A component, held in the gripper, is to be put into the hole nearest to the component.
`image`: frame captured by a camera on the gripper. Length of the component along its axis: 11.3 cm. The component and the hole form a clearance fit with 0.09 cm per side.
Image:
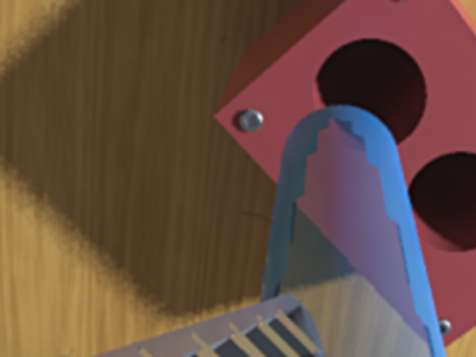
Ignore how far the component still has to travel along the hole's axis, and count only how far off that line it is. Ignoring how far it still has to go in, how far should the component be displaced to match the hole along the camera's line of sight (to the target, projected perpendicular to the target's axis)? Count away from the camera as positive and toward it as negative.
-6 mm
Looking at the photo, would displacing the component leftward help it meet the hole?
No
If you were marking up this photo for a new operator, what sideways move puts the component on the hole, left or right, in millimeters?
Right, 6 mm
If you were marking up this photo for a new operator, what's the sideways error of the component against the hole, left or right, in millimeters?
Left, 6 mm
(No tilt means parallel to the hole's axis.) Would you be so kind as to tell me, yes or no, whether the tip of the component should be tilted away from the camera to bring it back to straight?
No
